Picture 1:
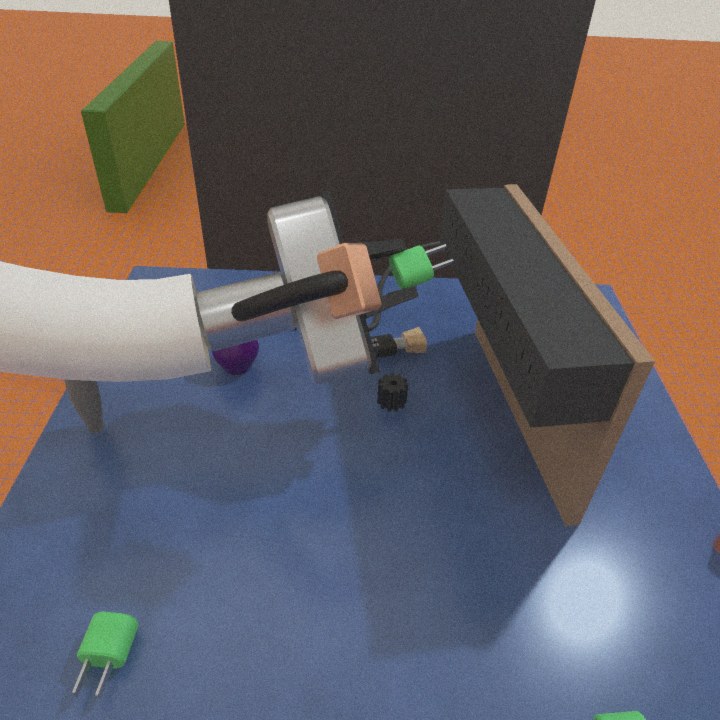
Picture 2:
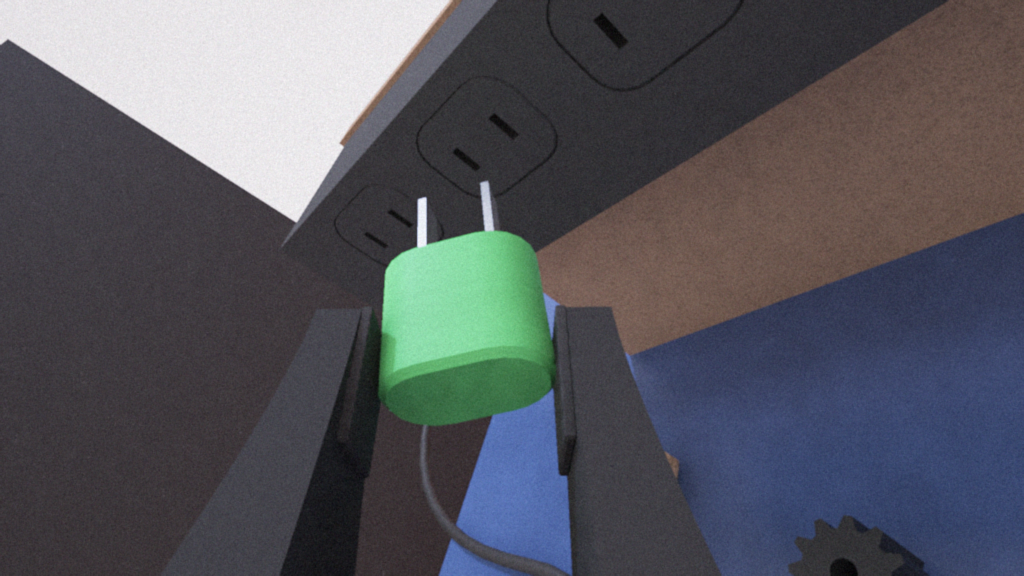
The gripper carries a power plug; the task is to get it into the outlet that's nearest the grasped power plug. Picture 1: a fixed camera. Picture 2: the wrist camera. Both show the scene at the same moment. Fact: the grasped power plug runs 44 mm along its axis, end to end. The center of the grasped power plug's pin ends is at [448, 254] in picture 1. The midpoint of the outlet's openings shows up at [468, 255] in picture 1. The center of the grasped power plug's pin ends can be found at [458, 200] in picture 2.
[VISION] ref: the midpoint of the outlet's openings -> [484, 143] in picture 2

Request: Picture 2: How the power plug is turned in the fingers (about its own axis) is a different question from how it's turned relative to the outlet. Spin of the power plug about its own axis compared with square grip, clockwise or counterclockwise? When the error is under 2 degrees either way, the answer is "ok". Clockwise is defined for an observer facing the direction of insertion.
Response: counterclockwise

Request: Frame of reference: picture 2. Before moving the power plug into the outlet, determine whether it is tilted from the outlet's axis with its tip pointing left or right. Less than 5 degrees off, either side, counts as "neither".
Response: left

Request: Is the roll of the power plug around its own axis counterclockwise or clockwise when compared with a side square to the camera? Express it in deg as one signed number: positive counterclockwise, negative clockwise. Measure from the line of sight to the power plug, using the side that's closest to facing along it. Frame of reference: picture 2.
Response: 16

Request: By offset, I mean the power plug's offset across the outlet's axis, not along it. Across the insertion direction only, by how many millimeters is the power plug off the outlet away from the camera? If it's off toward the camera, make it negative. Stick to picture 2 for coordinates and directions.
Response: +4.4 mm

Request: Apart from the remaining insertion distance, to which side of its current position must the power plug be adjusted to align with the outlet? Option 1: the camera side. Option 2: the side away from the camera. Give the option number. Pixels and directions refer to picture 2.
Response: 1

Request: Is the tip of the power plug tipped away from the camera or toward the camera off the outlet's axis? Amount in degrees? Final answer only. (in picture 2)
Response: 7 degrees away

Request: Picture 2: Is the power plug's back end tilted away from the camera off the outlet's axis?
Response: no

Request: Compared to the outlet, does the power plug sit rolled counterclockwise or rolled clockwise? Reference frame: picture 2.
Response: clockwise

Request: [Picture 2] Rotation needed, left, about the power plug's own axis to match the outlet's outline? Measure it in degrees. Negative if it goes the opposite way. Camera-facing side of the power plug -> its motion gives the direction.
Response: 35
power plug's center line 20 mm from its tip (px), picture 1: [424, 262]
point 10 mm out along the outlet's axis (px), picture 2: [473, 174]
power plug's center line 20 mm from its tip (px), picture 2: [462, 275]
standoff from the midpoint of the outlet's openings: 13.9 mm
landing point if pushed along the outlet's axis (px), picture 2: [474, 157]
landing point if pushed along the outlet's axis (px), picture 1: [466, 253]

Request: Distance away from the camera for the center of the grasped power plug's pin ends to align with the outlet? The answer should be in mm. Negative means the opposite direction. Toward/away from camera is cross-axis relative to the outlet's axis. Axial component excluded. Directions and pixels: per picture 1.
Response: -4.2
